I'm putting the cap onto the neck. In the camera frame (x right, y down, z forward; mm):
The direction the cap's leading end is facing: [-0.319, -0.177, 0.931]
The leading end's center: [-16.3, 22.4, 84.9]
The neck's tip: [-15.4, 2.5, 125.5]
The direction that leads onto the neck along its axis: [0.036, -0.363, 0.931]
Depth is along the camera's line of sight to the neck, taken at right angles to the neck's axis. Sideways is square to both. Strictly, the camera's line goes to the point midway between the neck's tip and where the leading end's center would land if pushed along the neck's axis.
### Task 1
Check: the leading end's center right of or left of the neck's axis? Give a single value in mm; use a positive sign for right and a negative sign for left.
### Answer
+2
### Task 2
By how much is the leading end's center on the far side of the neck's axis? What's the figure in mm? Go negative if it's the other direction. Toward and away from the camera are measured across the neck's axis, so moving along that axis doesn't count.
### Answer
+3
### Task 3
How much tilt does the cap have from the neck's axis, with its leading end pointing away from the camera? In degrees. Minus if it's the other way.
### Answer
+17
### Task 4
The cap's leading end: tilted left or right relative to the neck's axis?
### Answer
left
